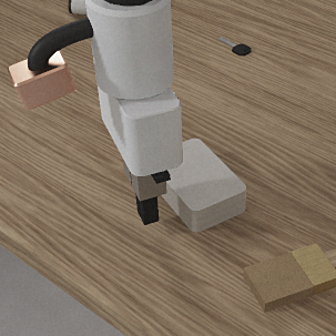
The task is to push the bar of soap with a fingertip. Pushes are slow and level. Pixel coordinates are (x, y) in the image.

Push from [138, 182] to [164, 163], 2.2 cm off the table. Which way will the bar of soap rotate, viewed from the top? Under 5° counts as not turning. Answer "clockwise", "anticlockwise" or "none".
clockwise

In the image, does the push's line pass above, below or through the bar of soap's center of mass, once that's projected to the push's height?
Above it

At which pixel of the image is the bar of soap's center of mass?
[195, 183]

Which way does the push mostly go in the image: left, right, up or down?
right
